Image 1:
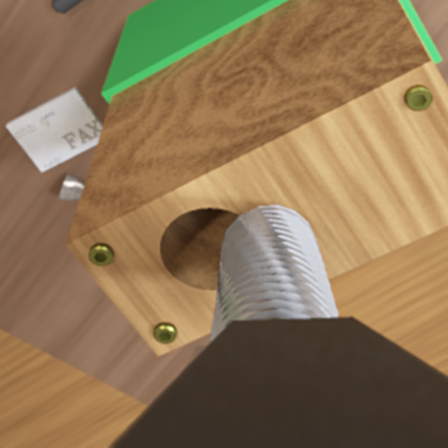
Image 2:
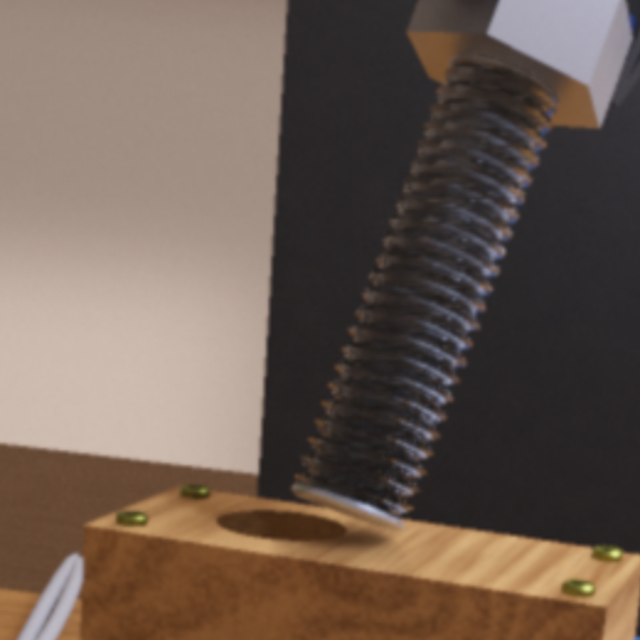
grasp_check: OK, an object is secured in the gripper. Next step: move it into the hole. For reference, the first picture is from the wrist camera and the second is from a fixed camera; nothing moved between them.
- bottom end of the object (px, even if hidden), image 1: (269, 252)
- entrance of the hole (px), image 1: (210, 249)
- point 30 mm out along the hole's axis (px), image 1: (205, 370)
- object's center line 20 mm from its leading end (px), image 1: (272, 290)
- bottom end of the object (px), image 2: (346, 512)
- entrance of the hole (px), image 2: (281, 525)
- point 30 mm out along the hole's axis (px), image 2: (293, 344)
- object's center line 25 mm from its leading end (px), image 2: (399, 368)
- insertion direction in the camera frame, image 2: [-0.10, 0.96, 0.26]
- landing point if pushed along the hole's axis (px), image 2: (344, 539)
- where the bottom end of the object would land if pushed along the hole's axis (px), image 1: (269, 237)

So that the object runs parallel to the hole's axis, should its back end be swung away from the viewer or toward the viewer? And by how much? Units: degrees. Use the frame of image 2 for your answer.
16 degrees toward

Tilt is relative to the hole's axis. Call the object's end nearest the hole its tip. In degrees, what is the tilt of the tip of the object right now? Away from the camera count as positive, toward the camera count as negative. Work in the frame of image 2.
-16°

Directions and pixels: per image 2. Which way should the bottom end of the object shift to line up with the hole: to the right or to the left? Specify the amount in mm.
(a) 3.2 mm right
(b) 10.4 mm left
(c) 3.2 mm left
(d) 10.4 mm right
b

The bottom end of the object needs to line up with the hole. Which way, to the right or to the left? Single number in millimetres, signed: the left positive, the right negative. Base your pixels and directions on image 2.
+10.4

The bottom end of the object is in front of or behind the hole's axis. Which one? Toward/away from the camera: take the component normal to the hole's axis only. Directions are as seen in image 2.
in front
